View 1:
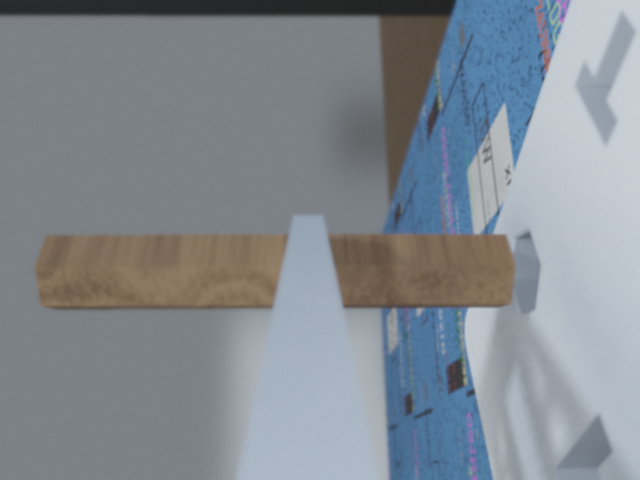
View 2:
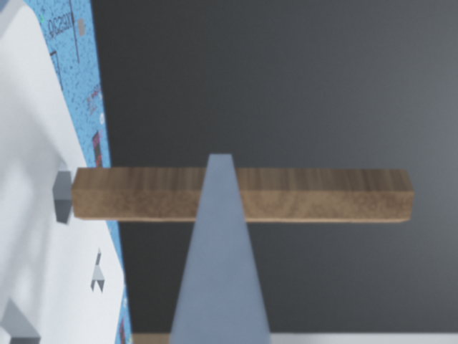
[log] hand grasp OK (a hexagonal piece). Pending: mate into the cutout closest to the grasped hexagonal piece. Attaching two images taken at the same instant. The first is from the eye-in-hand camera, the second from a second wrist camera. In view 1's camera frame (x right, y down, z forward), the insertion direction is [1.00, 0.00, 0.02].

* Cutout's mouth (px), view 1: [523, 272]
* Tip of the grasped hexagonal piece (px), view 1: [502, 271]
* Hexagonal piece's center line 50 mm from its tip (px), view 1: [166, 272]
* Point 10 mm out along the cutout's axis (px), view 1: [456, 272]
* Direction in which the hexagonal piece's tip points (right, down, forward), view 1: [1.00, 0.00, 0.02]
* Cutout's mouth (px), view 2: [64, 194]
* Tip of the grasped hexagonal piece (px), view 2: [80, 194]
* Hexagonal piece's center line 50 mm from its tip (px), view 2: [321, 195]
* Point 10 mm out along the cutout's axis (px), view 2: [113, 195]
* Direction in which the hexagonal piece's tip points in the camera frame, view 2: [-1.00, -0.01, -0.01]
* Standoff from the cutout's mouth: 3.1 mm
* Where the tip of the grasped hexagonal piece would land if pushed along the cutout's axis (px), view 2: [65, 194]
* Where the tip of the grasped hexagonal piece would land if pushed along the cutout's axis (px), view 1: [523, 271]
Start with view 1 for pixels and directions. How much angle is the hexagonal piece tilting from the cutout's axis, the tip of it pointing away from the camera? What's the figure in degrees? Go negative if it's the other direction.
0
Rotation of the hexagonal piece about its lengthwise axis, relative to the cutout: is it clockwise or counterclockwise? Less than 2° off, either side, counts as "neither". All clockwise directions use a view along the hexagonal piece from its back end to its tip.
neither
